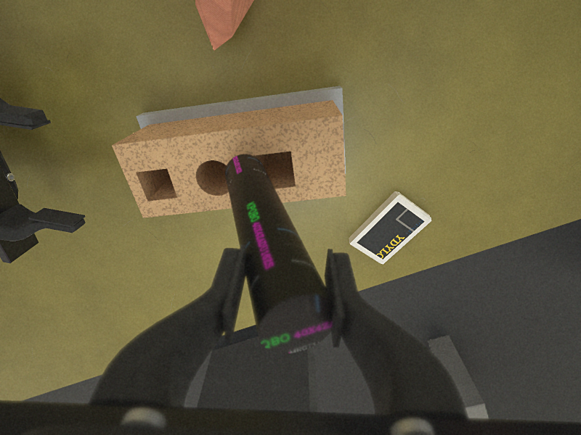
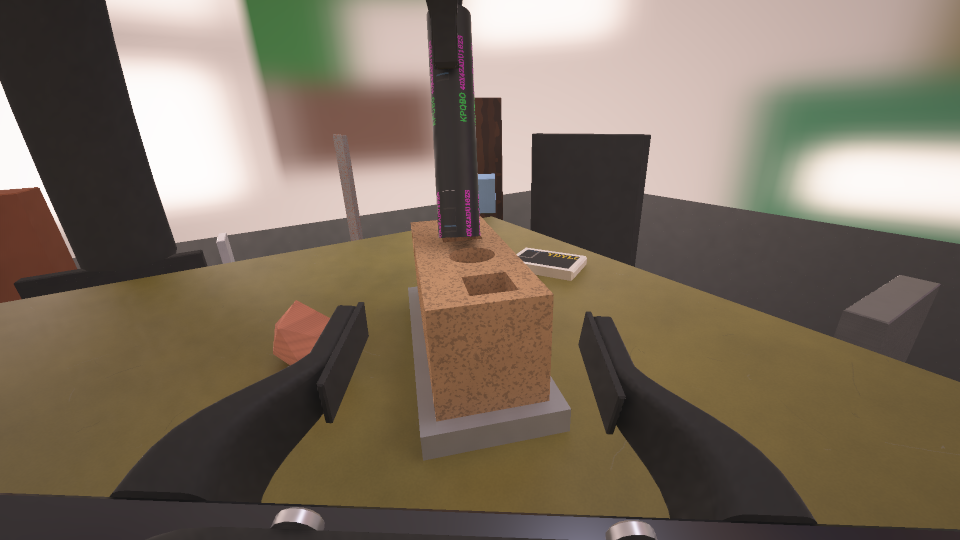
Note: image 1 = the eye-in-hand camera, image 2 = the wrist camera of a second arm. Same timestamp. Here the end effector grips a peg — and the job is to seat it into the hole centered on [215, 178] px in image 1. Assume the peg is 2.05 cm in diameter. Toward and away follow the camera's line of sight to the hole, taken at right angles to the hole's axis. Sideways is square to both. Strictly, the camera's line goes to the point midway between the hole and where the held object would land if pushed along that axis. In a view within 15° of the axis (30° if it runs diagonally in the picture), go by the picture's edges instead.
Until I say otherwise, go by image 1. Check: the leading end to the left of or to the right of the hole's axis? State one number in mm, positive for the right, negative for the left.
12.6
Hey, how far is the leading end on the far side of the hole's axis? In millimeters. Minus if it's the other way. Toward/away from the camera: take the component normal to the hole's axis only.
-12.7
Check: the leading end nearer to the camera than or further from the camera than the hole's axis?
nearer
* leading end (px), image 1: (244, 172)
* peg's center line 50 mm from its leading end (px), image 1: (261, 221)
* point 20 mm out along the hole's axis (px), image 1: (205, 194)
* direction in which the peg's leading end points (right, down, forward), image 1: [-0.26, -0.50, 0.83]
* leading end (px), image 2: (459, 236)
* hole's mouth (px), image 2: (471, 254)
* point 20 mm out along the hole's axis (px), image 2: (469, 211)
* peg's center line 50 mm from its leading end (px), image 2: (454, 131)
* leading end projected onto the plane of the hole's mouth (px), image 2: (459, 244)
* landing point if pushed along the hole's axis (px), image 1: (245, 170)
